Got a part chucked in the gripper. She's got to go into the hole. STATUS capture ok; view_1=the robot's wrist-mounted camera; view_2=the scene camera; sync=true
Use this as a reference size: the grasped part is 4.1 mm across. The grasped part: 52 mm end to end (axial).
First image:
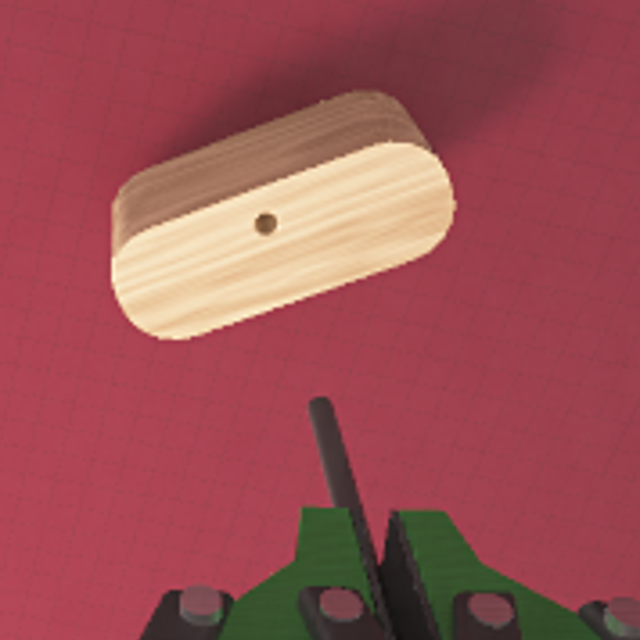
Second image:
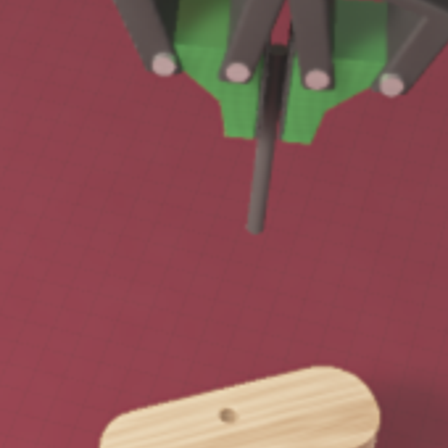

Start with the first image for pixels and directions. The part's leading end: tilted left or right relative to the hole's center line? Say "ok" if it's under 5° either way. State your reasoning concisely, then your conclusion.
Leading end at (320, 407)
20 mm back along its center line: (342, 489)
If it were straight, that would be at (342, 489)
The difference has a component of 0.0 px left
At about 7.2 px/mm, that's 0.0 / 7.2 = 0.0 mm
Its back end leans asin(0.0 / 20) = 0° that way
Answer: ok
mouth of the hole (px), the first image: (266, 224)
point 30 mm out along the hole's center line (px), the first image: (285, 294)
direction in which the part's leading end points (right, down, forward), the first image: [0.01, -0.43, 0.90]
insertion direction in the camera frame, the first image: [0.01, -0.43, 0.90]
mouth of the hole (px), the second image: (229, 414)
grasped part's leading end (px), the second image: (255, 227)
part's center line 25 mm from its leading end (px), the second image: (266, 146)
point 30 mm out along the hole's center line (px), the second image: (239, 337)
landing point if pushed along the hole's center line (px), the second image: (231, 413)
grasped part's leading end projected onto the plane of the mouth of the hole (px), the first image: (269, 222)
